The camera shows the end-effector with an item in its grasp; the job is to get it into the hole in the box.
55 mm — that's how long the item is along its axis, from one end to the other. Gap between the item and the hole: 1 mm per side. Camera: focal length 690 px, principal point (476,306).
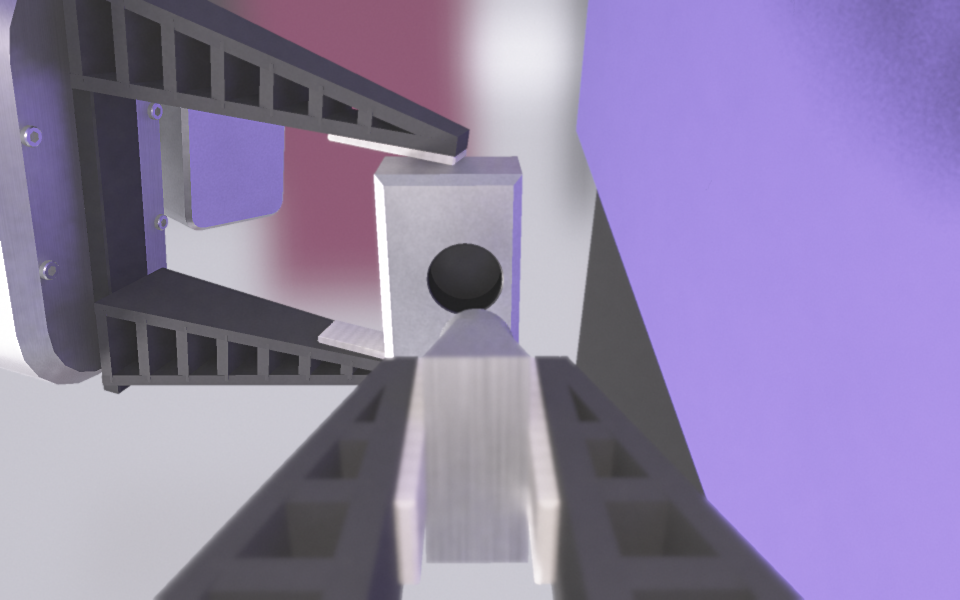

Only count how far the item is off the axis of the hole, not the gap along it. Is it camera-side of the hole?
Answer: No.
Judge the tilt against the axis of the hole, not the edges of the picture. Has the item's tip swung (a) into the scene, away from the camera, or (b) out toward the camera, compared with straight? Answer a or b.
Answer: a
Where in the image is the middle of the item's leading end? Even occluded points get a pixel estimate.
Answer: (476,345)
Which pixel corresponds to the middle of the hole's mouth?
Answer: (465,280)
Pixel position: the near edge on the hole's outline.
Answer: (465,244)
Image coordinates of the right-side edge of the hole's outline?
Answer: (502,280)
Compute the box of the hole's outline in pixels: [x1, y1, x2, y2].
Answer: [428, 245, 502, 313]
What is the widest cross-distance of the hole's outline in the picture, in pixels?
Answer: 74
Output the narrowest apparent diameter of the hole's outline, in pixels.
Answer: 69
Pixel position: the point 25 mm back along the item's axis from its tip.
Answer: (476,384)
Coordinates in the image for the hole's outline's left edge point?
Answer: (428,279)
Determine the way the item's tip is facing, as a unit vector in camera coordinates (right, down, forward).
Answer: [0.00, -0.19, 0.98]
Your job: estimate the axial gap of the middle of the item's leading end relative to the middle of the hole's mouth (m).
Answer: 0.0248
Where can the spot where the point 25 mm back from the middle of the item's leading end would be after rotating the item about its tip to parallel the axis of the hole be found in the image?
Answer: (476,414)
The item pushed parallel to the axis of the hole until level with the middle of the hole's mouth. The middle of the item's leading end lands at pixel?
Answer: (476,296)
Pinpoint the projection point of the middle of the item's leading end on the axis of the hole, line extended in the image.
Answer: (463,326)
